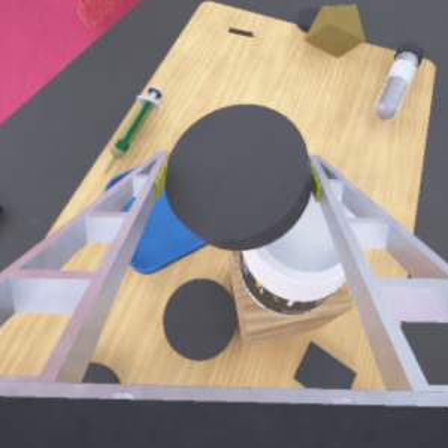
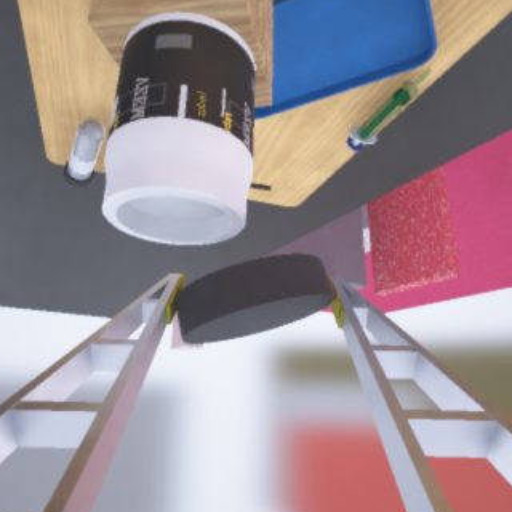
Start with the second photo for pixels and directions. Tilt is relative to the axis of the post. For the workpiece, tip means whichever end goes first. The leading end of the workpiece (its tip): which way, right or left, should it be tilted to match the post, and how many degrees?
Right, 16°
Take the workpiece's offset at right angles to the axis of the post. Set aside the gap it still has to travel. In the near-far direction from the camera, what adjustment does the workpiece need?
Move it nearer the camera.
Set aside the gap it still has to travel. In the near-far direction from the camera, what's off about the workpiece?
It's too far from the camera.
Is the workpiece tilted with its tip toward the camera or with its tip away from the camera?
It's tilted 2° with its tip away from the camera.
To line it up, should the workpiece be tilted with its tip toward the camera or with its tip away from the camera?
Tilt it 2° with its tip toward the camera.
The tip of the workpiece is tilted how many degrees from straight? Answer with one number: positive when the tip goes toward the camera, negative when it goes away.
-2°
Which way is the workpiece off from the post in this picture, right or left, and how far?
Right, 30.3 mm
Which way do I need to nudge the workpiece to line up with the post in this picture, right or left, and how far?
Left, 30.3 mm
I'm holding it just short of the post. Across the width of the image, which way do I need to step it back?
To the left.
